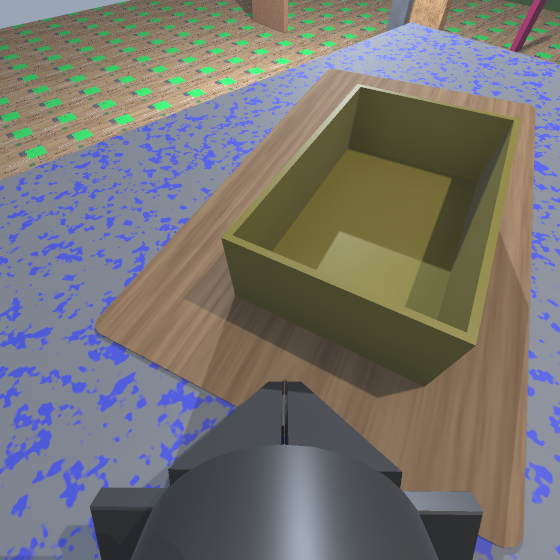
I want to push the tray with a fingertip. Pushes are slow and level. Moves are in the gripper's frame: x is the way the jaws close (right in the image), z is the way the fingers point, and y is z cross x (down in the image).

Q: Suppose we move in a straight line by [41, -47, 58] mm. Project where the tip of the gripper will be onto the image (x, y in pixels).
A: [353, 260]

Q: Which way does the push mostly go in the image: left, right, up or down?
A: up

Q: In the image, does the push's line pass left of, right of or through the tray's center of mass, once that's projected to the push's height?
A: Through it

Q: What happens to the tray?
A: It slides along with almost no turn.
